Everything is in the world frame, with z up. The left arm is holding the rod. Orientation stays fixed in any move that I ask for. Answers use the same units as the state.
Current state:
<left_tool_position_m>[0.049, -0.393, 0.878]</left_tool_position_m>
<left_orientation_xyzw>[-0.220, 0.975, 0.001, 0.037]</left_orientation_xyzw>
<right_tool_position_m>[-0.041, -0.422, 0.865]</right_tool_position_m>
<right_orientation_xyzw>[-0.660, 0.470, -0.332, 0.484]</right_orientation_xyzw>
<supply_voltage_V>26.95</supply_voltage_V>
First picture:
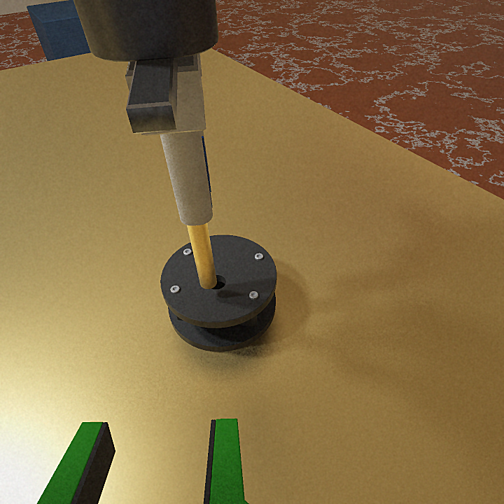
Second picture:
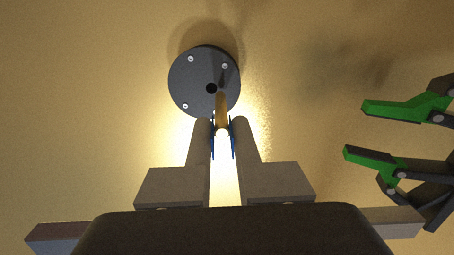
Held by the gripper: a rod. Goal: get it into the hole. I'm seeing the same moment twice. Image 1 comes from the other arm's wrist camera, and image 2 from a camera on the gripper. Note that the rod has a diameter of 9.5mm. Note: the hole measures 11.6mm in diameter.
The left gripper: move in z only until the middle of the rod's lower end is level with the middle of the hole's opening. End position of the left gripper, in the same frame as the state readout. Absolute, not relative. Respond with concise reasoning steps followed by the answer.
Now at [0.049, -0.393, 0.878]
Move by [0.000, 0.000, -0.010]
x: 0.049 + 0.000 = 0.049
y: -0.393 + 0.000 = -0.393
z: 0.878 - 0.010 = 0.868
Answer: [0.049, -0.393, 0.868]
